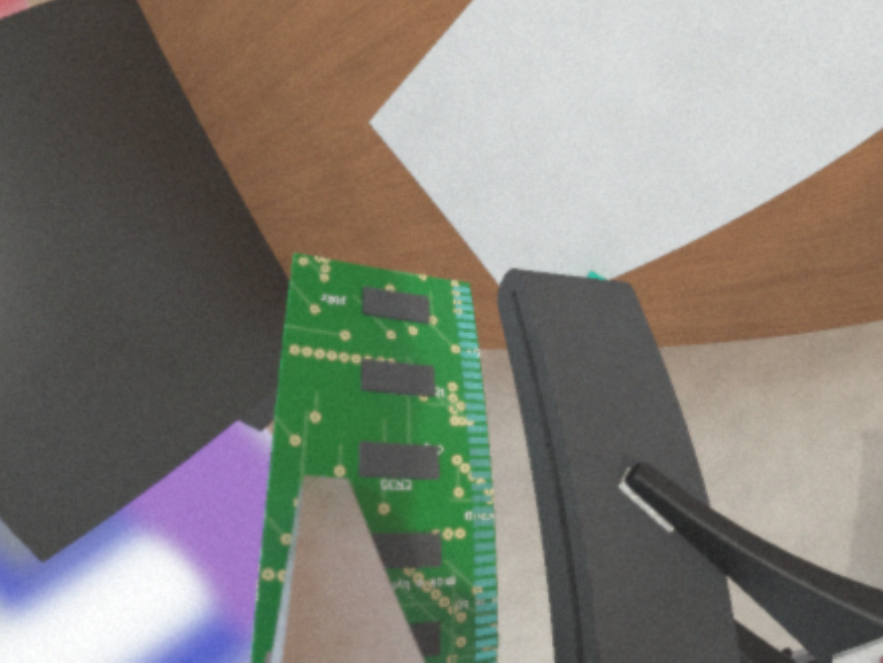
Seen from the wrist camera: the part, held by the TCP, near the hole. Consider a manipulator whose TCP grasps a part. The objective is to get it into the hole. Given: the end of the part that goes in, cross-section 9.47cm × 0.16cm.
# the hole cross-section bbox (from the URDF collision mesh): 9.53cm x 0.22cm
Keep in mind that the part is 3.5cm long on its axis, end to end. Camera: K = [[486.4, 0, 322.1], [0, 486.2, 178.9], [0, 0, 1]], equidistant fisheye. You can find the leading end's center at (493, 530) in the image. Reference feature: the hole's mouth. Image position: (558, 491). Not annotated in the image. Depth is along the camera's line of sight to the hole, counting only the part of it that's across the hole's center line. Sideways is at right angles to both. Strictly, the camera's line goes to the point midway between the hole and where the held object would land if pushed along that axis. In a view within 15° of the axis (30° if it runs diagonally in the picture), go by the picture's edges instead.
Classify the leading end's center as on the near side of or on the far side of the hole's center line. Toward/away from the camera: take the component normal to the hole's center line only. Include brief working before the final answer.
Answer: Leading end at (493, 530), hole at (558, 491)
Gap along the axis ≈ 17.2 mm
Pushed straight in, it lands at (579, 518)
Its miss has a component of 19.8 px to the near side
Scale that way ≈ 3.42 px/mm
Offset = 19.8 / 3.42 = 5.8 mm
Answer: near side

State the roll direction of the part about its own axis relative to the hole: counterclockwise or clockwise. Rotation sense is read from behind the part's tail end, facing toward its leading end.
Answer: clockwise

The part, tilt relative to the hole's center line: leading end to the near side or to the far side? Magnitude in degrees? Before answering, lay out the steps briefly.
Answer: Leading end at (493, 530)
30 mm back along its center line: (301, 530)
If it were straight, that would be at (299, 531)
The difference has a component of 1.1 px to the near side
At about 1.14 px/mm, that's 1.1 / 1.14 = 1.0 mm
Its tail end leans asin(1.0 / 30) = 2° that way, so its leading end points to the far side
Answer: 2 degrees to the far side

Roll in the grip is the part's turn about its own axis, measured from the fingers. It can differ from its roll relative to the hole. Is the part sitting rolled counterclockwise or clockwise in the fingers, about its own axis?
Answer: clockwise
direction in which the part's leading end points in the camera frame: [0.97, 0.20, 0.12]
